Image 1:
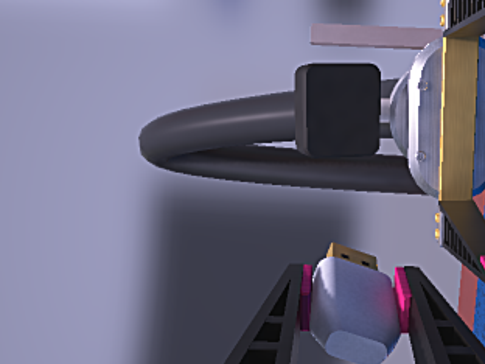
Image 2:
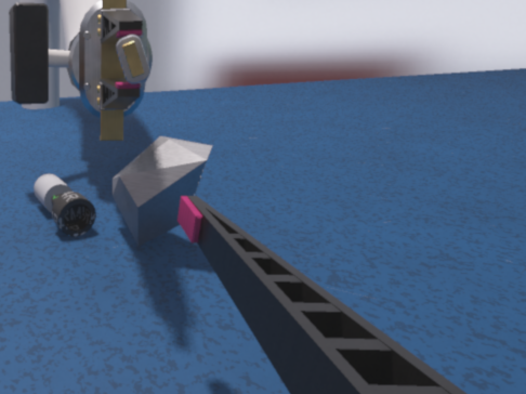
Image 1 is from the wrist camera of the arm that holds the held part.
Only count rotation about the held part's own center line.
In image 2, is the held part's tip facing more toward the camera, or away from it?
toward

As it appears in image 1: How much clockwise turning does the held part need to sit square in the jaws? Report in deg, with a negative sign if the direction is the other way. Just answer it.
-19

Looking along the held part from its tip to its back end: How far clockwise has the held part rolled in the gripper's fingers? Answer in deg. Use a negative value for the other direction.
-19

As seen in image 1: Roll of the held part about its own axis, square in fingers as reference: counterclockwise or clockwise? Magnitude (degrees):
clockwise, 19 deg
